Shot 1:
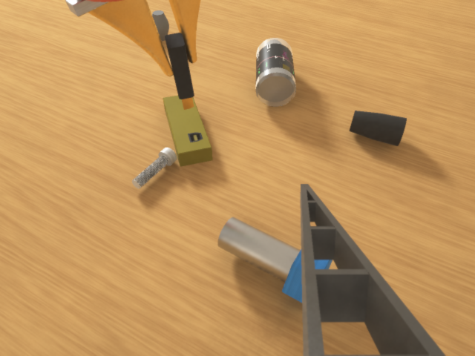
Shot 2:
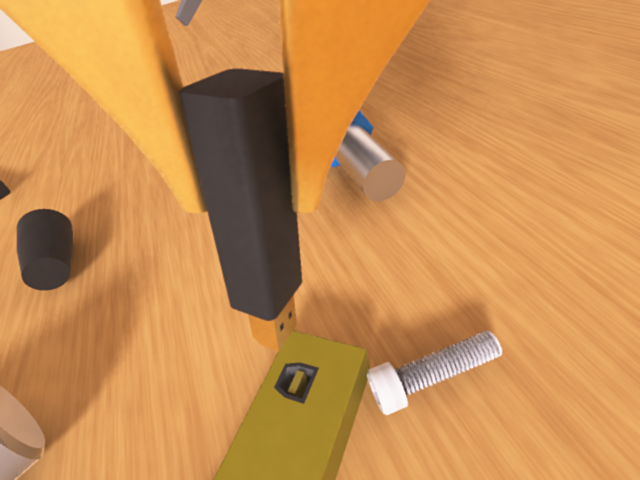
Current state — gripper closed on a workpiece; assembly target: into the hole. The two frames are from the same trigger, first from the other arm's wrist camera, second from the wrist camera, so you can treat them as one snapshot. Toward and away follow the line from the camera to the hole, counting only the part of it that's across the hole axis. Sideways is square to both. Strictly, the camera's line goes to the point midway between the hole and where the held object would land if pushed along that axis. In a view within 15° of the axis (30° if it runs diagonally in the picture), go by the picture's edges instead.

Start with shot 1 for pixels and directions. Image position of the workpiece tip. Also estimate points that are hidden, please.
(188, 105)
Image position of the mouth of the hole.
(195, 136)
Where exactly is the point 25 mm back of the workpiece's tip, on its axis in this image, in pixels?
(182, 77)
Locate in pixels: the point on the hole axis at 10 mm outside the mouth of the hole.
(194, 126)
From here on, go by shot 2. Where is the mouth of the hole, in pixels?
(295, 380)
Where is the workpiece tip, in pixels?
(273, 333)
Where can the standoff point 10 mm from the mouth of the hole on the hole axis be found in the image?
(286, 361)
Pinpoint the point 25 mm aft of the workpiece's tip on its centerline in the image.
(259, 242)
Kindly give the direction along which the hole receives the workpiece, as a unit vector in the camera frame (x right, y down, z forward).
[0.18, 0.72, 0.67]
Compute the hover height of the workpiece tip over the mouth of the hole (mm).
27.7
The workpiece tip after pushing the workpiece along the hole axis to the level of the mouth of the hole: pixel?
(300, 391)
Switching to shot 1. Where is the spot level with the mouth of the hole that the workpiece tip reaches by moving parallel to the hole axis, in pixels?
(191, 135)
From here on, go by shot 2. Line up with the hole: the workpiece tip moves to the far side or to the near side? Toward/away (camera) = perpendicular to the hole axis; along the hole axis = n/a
Far side
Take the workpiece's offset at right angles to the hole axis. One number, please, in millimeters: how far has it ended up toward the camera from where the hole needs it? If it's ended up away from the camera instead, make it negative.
+3.6 mm
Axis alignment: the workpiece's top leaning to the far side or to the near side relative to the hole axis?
Far side
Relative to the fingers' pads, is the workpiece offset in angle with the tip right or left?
Right
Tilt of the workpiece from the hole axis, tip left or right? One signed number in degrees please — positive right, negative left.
-10
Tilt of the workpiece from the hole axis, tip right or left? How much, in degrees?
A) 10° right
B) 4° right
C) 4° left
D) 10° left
D
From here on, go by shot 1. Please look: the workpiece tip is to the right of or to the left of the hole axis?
Left
